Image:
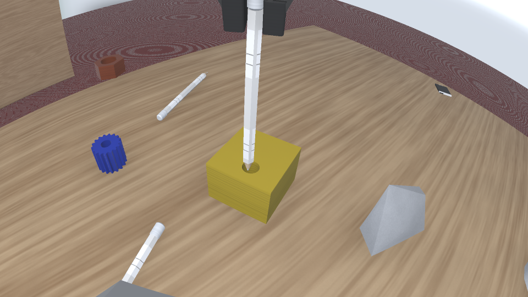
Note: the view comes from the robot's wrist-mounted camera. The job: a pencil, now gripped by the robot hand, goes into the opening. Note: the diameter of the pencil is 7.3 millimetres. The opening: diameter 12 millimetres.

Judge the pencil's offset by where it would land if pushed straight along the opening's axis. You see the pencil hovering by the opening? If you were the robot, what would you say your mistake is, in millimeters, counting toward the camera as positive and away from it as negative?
+10.4 mm
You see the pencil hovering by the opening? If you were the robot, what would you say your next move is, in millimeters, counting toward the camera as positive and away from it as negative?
-10.4 mm
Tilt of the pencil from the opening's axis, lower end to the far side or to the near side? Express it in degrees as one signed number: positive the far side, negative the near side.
5
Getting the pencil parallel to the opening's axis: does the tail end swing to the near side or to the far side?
Far side
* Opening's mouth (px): (250, 167)
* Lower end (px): (247, 170)
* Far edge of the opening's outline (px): (251, 160)
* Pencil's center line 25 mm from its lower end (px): (249, 141)
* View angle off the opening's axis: 45°
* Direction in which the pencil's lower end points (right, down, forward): [-0.07, 0.69, 0.72]
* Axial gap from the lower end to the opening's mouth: 7.6 mm
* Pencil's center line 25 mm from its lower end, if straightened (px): (249, 139)
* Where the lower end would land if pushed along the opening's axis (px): (247, 178)
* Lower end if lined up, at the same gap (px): (251, 158)
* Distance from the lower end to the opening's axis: 10.5 mm
